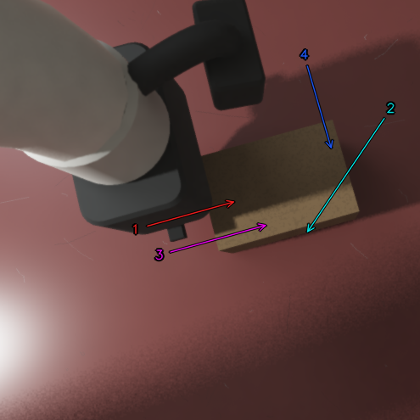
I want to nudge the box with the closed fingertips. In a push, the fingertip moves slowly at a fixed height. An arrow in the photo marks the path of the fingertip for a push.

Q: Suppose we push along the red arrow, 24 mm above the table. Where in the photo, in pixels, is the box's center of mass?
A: (279, 190)

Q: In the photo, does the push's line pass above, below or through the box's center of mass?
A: Through it

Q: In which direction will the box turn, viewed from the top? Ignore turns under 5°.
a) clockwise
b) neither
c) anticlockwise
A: b
